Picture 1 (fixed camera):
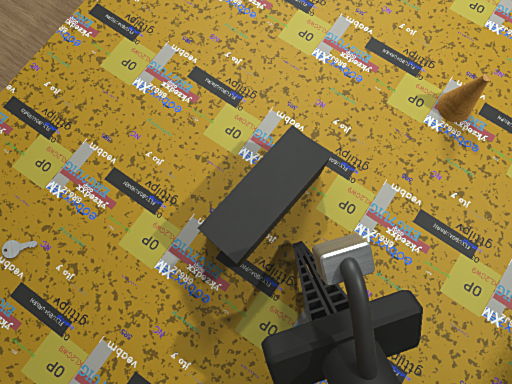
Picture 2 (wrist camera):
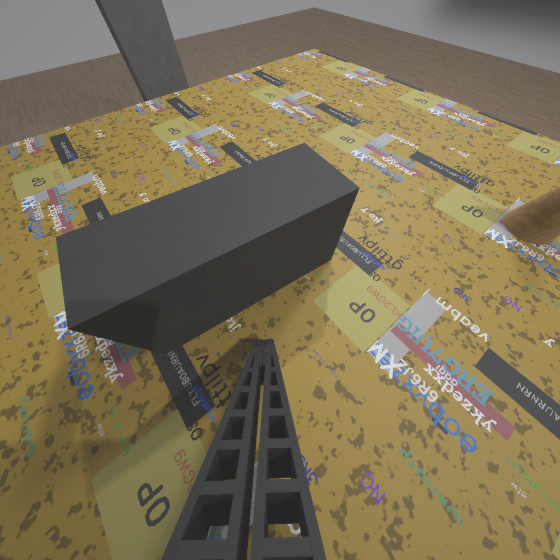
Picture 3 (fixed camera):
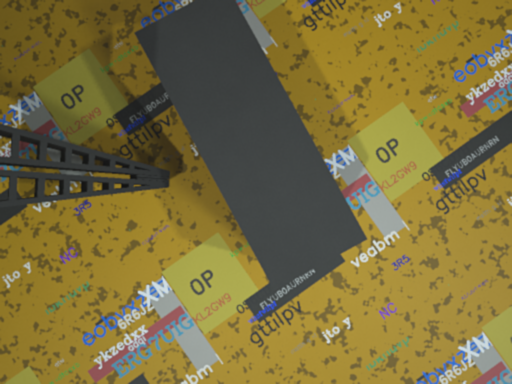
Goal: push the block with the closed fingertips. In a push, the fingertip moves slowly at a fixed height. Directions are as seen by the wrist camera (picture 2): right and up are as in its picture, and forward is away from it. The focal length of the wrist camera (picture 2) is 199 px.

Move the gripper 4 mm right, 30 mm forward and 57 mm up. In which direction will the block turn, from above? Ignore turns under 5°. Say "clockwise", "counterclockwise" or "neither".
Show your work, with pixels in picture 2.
The push goes from (265, 348) to (273, 261).
In picture 2, it goes mostly up.
The center of mass is at (233, 251). Projected to the push's height, it's at (240, 269).
The push's line passes right of the center of mass.
Pushing up, right of the center of mass, turns it counterclockwise.
Answer: counterclockwise
